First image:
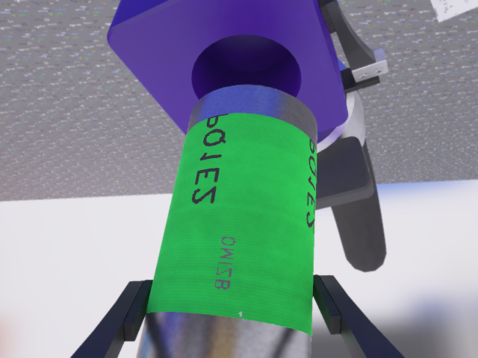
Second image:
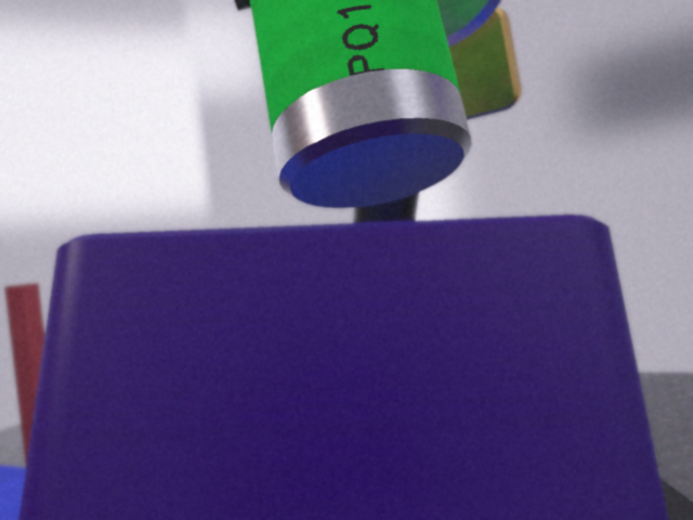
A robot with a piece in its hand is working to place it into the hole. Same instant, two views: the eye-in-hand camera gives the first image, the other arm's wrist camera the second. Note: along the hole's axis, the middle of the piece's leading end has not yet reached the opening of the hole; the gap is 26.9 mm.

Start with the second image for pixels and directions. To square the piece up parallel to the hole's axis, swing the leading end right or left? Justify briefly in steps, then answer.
Leading end at (377, 176)
30 mm back along its center line: (351, 50)
If it were straight, that would be at (369, 55)
The difference has a component of 18.5 px left
At about 4.51 px/mm, that's 18.5 / 4.51 = 4.1 mm
Its tail end leans asin(4.1 / 30) = 8° that way, so its leading end points right
So: Left
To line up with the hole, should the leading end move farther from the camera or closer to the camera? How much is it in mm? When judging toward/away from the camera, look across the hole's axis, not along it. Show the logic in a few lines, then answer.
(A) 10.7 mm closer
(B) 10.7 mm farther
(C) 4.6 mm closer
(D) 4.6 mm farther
The second image: leading end at (377, 176), hole at (356, 298)
The first image: leading end at (253, 123), hole at (246, 83)
Let g be the gap along the axis, d the offset away from the second image's camera, and s the offset to the right in the second image
s ≈ 5.2 mm
In the second image it looks 25.0 mm out along the axis: 0.97 g - 0.25 d + 0.01 s = 25.0
In the first image it looks 12.4 mm out along the axis: 0.64 g - 0.7 d - 0.31 s = 12.4
Solving: g = 26.9 mm, d = 4.6 mm
So: C
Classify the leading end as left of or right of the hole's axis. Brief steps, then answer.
Leading end at (377, 176), hole at (356, 298)
Gap along the axis ≈ 26.9 mm
Pushed straight in, it lands at (384, 303)
Its miss has a component of 27.7 px right
Scale that way ≈ 5.35 px/mm
Offset = 27.7 / 5.35 = 5.2 mm
So: Right
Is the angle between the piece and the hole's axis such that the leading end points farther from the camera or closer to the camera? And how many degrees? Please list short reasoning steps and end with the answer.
Leading end at (377, 176)
30 mm back along its center line: (351, 50)
If it were straight, that would be at (369, 55)
The difference has a component of 8.3 px closer to the camera
At about 3.05 px/mm, that's 8.3 / 3.05 = 2.7 mm
Its tail end leans asin(2.7 / 30) = 5° that way, so its leading end points farther from the camera
So: 5° farther
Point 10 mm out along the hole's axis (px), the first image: (245, 101)
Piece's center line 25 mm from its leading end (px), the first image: (244, 193)
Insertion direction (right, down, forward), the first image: [0.03, -0.81, 0.58]
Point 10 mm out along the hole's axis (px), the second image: (354, 247)
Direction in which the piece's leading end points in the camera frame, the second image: [0.18, 0.96, -0.23]
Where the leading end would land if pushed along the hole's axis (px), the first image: (254, 69)
